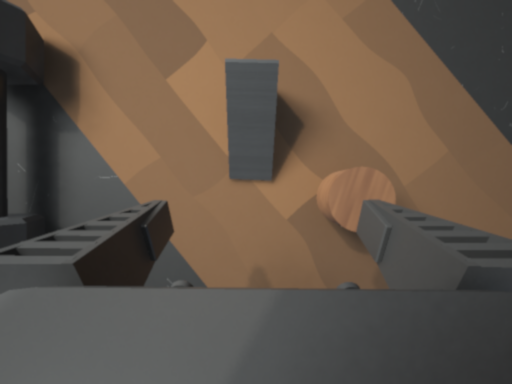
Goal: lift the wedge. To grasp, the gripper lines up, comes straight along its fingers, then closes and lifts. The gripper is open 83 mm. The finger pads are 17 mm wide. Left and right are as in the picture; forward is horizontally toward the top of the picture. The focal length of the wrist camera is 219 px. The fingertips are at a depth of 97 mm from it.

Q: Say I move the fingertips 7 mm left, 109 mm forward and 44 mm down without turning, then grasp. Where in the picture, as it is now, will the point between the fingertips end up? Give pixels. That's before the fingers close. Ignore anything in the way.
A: [253, 37]

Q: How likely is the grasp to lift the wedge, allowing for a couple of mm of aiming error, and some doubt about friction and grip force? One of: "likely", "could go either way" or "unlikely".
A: unlikely

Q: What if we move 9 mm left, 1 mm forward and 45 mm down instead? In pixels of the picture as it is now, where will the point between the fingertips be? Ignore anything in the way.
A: [250, 206]

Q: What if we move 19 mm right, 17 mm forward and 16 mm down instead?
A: [301, 179]

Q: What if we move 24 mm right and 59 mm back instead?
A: [316, 349]

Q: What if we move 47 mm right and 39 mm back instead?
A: [372, 304]

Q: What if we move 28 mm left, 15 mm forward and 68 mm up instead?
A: [56, 170]

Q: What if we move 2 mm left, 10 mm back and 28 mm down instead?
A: [260, 228]
